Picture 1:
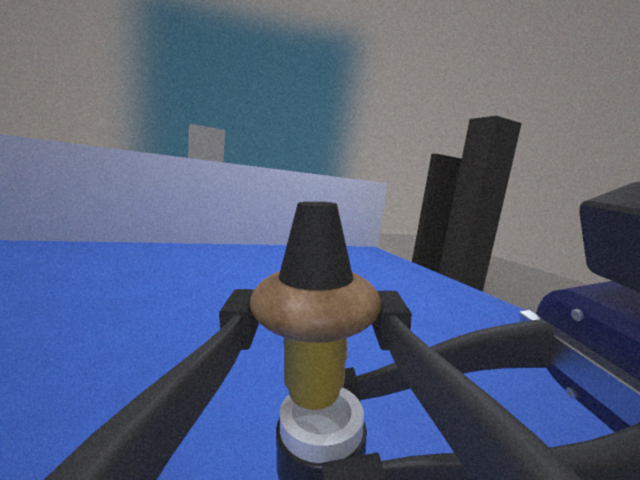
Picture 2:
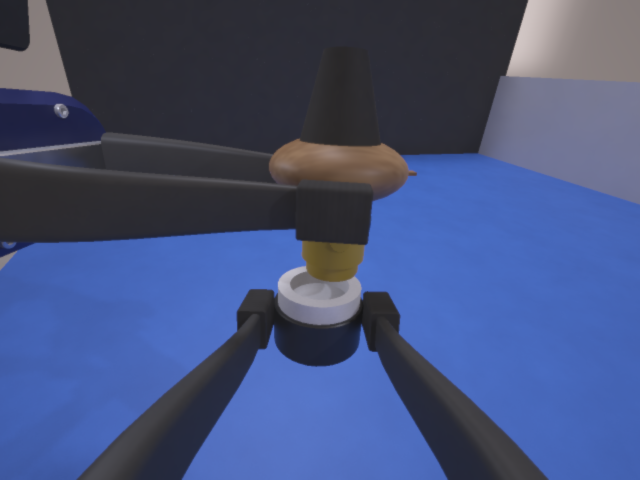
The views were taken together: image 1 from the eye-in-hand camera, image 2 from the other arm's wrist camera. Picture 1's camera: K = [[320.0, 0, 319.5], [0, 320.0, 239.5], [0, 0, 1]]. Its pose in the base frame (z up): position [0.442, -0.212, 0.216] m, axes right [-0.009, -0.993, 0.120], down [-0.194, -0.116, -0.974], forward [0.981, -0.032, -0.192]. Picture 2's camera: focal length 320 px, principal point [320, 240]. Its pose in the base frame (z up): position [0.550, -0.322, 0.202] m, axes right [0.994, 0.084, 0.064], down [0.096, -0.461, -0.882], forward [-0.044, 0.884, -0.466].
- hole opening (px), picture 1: [321, 410]
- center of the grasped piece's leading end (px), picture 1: [314, 391]
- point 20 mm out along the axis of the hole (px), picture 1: [322, 362]
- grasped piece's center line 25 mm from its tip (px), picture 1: [315, 332]
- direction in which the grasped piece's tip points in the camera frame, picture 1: [-0.02, 0.98, 0.22]
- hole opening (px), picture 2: [319, 283]
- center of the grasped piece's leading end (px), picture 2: [331, 269]
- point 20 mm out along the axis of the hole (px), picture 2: [322, 233]
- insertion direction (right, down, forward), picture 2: [-0.05, 0.93, 0.37]
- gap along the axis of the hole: 4.7 mm
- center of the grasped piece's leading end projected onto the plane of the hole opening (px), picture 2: [330, 280]
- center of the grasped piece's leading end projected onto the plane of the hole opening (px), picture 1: [313, 402]

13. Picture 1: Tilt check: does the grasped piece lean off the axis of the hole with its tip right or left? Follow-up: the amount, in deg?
0.2° left

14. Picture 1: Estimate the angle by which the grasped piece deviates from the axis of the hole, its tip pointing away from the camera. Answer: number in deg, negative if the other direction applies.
0.0

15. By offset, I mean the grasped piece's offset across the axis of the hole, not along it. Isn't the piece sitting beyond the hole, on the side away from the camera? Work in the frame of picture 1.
Yes
